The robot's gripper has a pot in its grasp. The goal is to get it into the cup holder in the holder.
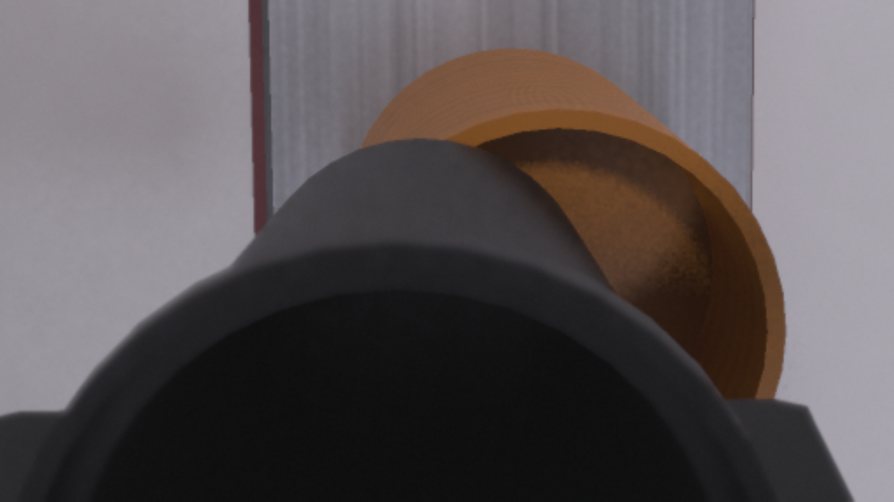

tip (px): (421, 309)
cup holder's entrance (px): (558, 336)
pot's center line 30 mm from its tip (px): (407, 494)
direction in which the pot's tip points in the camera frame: [0.01, -0.10, 0.99]
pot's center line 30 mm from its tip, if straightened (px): (432, 491)
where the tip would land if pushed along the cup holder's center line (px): (421, 306)
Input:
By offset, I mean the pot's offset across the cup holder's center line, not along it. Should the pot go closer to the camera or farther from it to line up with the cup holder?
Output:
Farther
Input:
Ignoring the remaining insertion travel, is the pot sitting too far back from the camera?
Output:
No.
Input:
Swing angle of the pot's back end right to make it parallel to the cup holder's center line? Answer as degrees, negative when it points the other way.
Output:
+2
